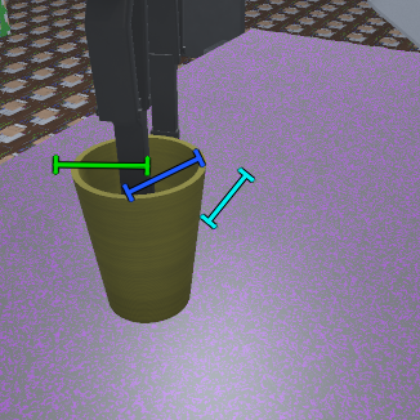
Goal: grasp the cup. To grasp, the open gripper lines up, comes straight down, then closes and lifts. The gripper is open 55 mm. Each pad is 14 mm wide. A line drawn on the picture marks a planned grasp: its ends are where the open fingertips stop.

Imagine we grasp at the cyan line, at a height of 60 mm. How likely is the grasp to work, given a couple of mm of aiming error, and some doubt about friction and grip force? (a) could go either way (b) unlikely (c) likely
b
